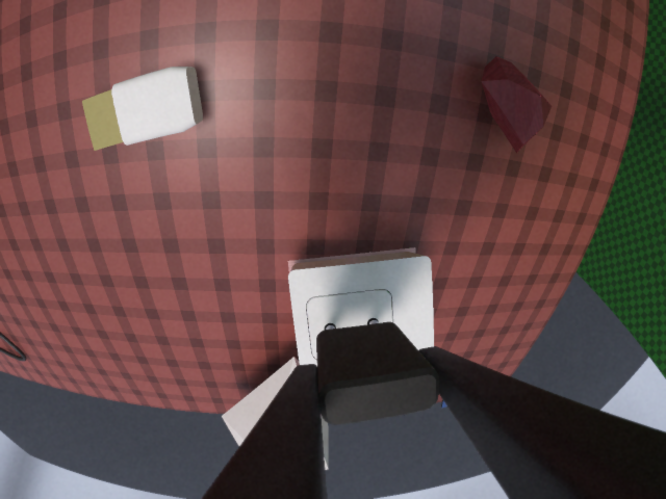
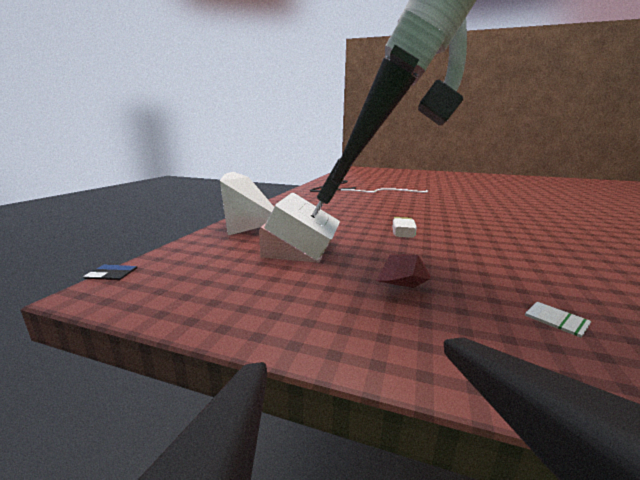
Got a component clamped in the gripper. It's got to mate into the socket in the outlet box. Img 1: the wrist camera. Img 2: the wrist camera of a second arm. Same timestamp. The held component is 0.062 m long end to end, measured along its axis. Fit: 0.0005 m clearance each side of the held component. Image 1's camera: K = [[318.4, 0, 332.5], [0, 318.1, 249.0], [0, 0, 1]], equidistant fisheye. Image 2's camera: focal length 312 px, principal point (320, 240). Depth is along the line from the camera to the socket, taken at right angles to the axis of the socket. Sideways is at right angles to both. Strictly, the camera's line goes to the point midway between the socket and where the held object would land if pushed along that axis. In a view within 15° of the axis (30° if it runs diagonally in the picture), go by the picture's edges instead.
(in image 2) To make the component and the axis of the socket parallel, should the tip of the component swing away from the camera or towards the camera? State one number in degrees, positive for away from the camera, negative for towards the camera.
0
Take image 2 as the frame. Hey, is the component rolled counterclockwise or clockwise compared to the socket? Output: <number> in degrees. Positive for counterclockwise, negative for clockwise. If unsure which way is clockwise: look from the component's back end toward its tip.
0
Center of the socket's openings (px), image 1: (351, 326)
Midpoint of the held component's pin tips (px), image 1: (352, 327)
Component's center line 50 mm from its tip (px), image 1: (374, 380)
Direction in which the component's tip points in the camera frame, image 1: [-0.07, -0.07, 1.00]
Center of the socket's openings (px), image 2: (314, 214)
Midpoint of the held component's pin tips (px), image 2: (315, 213)
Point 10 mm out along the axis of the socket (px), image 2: (319, 206)
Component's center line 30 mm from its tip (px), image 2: (329, 188)
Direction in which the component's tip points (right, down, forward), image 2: [-0.49, 0.79, 0.38]
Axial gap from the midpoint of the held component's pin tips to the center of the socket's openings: 1.6 mm
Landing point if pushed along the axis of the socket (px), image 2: (314, 214)
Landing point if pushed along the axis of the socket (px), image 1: (351, 326)
